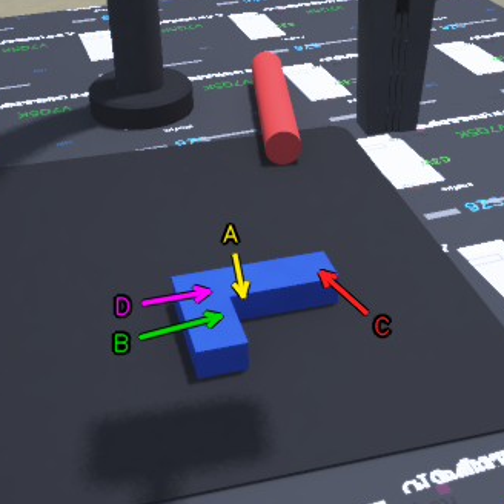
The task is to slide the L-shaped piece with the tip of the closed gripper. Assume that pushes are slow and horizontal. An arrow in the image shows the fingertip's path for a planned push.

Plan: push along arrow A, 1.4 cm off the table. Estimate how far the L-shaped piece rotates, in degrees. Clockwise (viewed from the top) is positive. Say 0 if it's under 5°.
0
